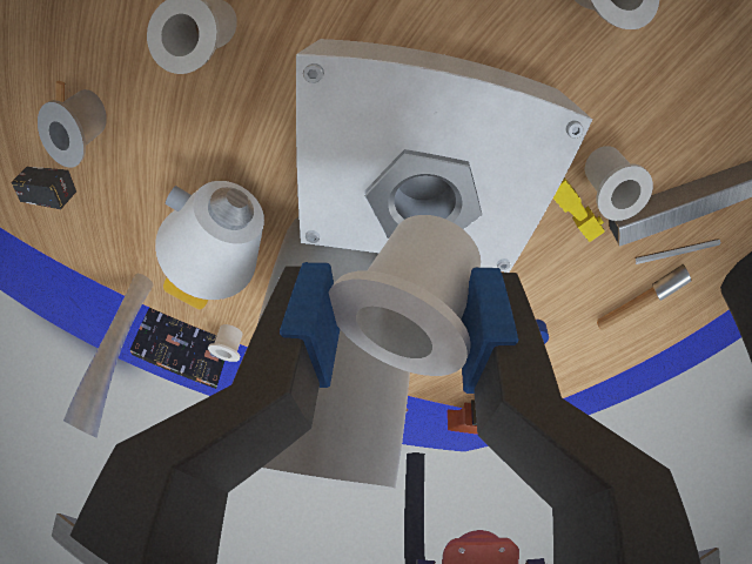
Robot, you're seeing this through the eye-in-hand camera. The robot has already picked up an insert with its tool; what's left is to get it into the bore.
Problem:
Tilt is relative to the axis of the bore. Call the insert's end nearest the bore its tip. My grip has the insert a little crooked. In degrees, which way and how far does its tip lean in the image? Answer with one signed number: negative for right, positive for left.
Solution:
-22°
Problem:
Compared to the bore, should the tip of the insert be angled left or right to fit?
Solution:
Left.
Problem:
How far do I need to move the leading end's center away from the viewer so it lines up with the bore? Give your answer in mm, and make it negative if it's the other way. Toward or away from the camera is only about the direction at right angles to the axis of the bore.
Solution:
15.3
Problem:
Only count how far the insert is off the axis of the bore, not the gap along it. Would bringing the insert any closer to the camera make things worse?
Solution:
Yes
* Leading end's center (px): x=435, y=253
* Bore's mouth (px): x=425, y=205
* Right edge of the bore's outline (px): x=456, y=203
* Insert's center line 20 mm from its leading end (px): x=400, y=320
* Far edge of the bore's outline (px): x=427, y=228
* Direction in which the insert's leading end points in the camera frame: [0.45, -0.70, 0.55]
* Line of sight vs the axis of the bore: 37°
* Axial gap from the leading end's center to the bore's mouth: 38.6 mm
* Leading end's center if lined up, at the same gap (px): x=430, y=293
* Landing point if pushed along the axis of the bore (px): x=427, y=167
